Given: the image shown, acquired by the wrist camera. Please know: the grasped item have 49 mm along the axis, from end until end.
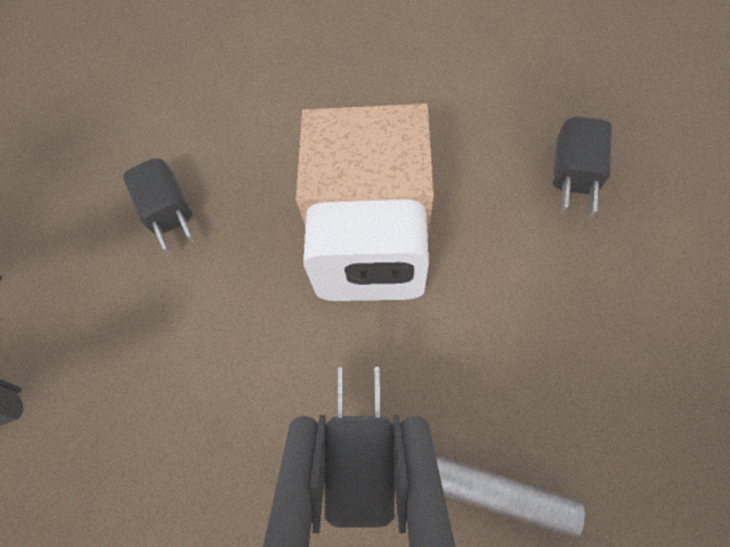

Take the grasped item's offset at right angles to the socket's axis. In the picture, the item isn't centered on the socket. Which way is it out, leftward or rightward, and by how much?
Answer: Leftward, 8 mm
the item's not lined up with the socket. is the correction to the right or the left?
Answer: to the right
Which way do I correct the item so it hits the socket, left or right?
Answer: right
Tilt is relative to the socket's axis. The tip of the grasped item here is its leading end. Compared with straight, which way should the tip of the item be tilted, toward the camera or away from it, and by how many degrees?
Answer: Away from the camera, 11.2°
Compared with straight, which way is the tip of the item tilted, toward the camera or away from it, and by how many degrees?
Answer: Toward the camera, 11.2°
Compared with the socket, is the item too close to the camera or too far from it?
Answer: Too close
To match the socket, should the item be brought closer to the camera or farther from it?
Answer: Farther
